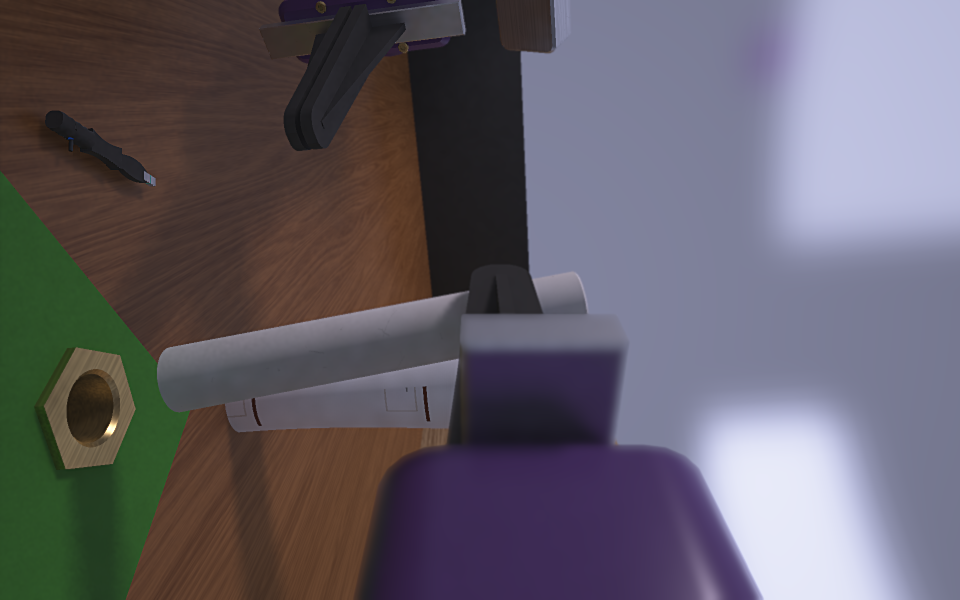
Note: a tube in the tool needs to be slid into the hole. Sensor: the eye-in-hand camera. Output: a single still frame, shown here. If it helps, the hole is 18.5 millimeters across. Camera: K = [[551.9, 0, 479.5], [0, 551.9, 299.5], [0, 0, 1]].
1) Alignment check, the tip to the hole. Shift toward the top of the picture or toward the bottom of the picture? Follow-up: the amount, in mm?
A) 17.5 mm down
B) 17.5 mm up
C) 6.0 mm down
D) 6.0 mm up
C
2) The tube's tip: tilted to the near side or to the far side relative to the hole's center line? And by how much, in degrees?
Near side, 1°
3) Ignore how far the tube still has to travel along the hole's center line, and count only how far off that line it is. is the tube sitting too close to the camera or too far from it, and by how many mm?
too far from the camera, 1.3 mm
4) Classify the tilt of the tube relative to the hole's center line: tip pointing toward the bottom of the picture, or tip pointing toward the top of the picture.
Down
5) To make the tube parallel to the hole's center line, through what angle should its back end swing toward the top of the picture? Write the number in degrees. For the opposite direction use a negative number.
-7
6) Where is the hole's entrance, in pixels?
(95, 407)
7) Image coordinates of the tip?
(176, 379)
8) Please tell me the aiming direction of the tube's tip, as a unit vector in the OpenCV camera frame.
[-0.98, 0.19, -0.03]
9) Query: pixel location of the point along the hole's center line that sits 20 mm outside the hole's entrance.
(168, 402)
